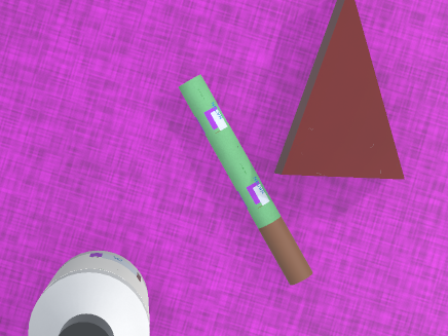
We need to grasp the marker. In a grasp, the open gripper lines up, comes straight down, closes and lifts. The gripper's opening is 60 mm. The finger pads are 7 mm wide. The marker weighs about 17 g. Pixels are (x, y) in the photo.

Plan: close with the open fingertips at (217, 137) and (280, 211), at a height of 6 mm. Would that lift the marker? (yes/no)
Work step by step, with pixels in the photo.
Way in: a finger hits the marker at (220, 134).
Answer: no
